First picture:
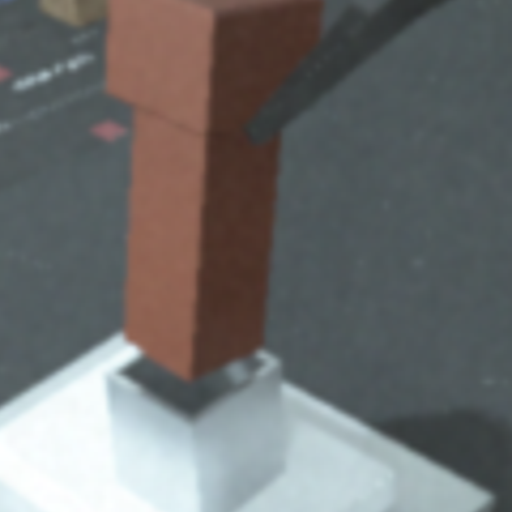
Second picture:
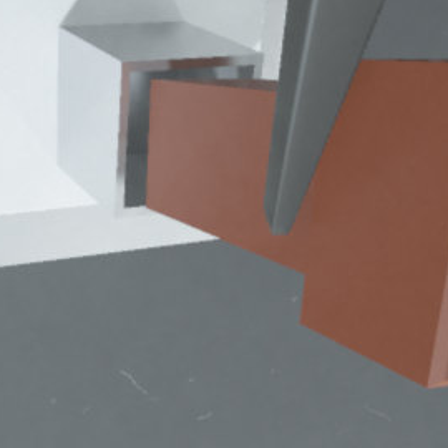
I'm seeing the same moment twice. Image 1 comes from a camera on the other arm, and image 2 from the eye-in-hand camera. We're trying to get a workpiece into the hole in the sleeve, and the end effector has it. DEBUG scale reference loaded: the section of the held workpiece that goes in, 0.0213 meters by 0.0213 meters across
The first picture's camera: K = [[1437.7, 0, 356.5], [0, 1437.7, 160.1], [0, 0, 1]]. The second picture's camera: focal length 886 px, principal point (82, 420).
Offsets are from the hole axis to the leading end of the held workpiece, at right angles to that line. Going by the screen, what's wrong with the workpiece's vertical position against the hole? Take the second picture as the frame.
It's high

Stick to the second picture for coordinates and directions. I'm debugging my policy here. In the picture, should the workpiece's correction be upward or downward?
Downward
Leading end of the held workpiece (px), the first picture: (193, 346)
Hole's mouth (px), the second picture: (187, 138)
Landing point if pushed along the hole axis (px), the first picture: (195, 366)

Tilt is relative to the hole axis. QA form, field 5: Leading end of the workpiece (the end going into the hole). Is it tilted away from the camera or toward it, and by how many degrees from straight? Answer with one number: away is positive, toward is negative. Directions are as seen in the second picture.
6°
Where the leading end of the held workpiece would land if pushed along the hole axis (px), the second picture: (189, 134)
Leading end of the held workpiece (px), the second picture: (204, 143)
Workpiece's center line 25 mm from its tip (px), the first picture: (200, 242)

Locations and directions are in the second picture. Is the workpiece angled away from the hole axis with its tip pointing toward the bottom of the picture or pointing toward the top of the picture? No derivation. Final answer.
Down

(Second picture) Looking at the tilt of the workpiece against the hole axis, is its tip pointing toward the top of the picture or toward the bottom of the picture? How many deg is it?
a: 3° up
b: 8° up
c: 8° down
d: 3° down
c
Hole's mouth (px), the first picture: (192, 367)

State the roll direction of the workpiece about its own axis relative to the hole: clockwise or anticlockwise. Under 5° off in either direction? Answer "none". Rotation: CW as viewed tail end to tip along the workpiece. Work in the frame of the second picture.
none

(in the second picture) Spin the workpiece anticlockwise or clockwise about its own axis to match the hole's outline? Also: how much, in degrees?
Anticlockwise, 3°
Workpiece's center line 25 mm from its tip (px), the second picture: (279, 161)
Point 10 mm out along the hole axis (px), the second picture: (213, 154)
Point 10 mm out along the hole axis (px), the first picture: (189, 330)
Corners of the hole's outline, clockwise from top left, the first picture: (114, 372), (192, 321), (270, 362), (192, 418)
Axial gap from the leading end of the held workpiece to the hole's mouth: 5.6 mm
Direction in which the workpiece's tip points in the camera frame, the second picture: [-0.34, -0.37, 0.86]
